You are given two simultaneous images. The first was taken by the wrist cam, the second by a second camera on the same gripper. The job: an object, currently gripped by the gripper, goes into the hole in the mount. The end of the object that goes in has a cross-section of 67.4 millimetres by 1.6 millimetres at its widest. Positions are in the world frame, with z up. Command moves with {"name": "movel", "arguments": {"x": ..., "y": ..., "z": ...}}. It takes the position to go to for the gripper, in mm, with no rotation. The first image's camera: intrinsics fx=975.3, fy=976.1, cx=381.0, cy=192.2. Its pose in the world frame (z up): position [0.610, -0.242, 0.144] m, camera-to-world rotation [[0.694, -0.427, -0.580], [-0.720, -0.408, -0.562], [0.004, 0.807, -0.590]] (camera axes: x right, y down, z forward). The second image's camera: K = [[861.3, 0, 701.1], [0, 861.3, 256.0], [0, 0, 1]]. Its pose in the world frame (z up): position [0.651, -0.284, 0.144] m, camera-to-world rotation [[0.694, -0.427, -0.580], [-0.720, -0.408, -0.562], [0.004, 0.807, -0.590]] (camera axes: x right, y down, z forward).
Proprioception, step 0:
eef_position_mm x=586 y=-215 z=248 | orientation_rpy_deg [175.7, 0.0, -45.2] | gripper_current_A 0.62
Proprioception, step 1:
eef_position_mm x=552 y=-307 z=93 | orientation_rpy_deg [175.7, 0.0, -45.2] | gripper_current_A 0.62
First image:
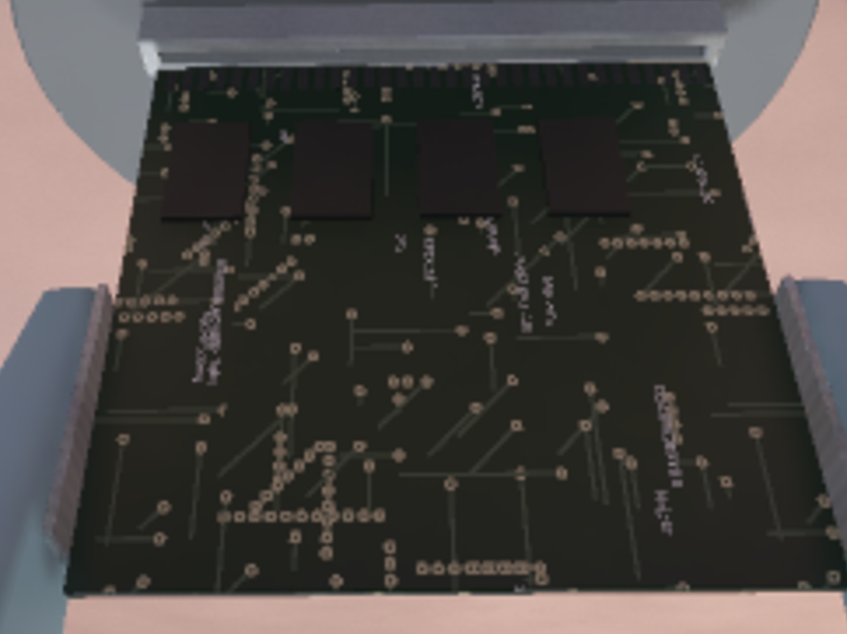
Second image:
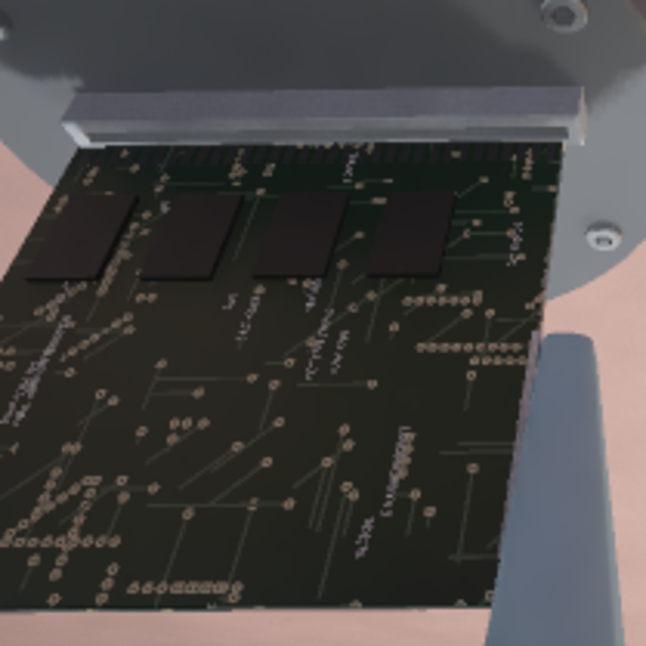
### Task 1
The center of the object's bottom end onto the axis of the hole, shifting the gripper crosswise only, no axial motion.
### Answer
{"name": "movel", "arguments": {"x": 552, "y": -307, "z": 93}}
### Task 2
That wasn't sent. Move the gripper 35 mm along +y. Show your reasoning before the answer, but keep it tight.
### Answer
Now at x=552 y=-307 z=93
Move by x=0 y=35 z=0
x: 552 + 0 = 552
y: -307 + 35 = -272
z: 93 + 0 = 93
Answer: {"name": "movel", "arguments": {"x": 552, "y": -272, "z": 93}}
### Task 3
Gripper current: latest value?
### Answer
0.62 A
